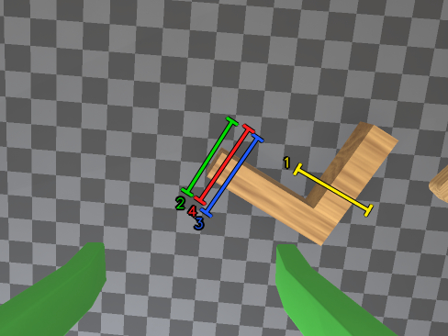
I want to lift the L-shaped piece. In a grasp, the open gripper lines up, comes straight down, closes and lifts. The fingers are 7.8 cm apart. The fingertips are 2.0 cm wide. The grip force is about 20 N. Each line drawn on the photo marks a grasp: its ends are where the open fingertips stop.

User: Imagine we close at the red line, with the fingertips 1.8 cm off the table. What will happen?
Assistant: It's held firmly, and lifts cleanly.
